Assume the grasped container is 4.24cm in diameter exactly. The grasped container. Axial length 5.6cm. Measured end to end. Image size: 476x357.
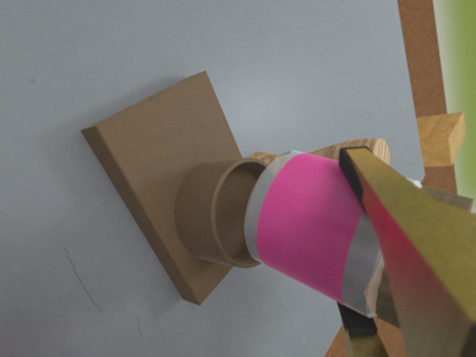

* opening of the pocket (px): (252, 212)
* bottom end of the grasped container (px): (277, 205)
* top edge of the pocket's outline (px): (255, 162)
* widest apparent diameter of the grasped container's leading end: 105 px
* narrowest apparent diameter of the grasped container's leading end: 51 px
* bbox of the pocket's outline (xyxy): [215, 162, 282, 264]
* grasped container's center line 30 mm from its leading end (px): (355, 234)
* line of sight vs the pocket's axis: 49°
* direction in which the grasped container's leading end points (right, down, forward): [-0.77, -0.27, 0.58]
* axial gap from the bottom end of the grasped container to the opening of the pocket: 20.1 mm
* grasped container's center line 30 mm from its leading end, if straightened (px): (355, 208)
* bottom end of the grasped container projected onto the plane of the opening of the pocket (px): (238, 203)

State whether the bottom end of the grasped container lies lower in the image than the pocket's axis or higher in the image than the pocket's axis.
higher

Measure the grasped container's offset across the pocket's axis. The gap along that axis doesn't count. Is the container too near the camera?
Yes

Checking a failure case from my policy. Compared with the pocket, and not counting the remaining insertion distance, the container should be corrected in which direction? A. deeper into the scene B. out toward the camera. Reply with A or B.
A

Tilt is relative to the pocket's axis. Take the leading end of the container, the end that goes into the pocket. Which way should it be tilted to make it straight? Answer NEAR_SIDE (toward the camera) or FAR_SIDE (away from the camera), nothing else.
FAR_SIDE

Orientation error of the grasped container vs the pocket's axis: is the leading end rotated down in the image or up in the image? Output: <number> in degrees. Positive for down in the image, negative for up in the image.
-16

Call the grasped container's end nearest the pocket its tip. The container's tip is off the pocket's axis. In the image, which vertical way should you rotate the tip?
Down
